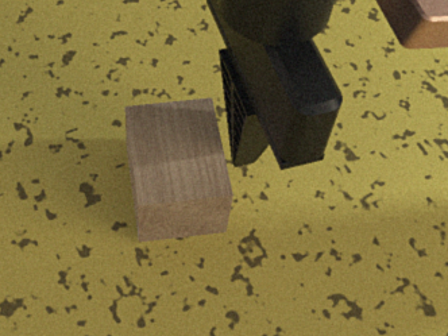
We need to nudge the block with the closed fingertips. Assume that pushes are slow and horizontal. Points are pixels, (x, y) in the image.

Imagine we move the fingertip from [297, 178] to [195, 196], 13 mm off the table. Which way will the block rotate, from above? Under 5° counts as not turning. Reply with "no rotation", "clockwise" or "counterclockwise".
clockwise
